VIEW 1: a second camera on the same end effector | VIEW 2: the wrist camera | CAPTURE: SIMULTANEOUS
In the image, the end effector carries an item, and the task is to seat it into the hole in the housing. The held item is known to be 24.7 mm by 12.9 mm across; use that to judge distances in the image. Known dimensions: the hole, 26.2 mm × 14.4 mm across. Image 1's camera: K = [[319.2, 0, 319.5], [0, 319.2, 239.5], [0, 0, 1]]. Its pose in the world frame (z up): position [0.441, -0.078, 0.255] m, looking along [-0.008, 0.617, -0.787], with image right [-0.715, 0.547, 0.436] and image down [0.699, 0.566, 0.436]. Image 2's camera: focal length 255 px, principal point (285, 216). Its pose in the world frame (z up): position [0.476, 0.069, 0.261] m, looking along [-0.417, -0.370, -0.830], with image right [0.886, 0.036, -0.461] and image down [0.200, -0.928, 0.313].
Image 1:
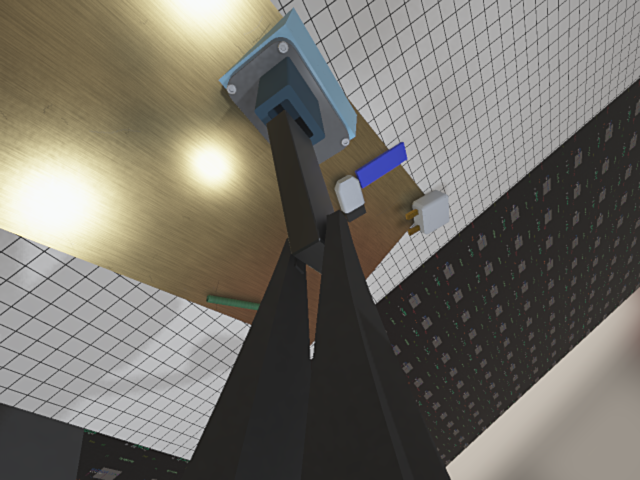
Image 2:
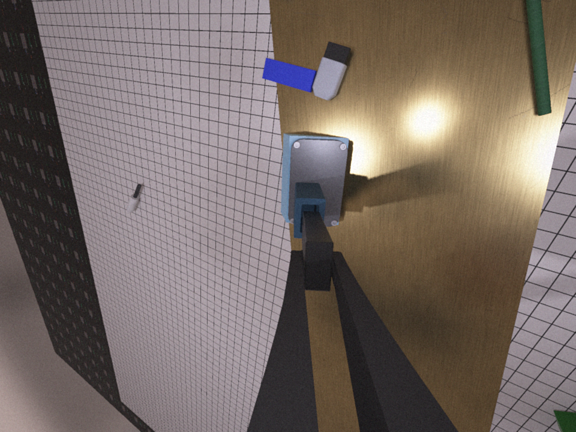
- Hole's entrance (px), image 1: (291, 124)
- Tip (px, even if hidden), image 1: (289, 132)
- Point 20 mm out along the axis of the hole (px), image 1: (291, 141)
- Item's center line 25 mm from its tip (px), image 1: (296, 160)
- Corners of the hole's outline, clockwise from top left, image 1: (266, 113), (287, 97), (314, 135), (294, 148)
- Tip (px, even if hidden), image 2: (310, 226)
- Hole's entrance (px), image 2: (309, 219)
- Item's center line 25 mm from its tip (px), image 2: (312, 234)
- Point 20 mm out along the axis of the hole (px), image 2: (310, 229)
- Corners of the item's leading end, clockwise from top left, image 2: (304, 211), (318, 212), (316, 240), (302, 240)
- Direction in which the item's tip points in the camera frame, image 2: [0.05, -0.19, 0.98]
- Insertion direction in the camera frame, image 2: [0.03, -0.37, 0.93]
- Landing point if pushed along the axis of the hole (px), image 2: (309, 220)
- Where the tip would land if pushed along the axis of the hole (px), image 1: (289, 122)

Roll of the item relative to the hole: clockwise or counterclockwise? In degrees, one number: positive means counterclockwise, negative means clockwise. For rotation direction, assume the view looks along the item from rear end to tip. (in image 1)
1

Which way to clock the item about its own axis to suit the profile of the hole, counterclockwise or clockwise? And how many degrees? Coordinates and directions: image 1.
1° clockwise

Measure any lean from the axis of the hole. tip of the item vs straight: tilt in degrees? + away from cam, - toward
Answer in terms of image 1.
-8°

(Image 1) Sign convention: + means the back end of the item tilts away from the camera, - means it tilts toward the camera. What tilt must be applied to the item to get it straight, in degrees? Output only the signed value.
-8

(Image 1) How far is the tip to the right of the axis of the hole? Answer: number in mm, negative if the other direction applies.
-1

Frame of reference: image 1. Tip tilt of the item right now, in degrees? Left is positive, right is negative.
+8°

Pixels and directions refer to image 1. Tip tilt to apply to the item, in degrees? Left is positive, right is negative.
-8°
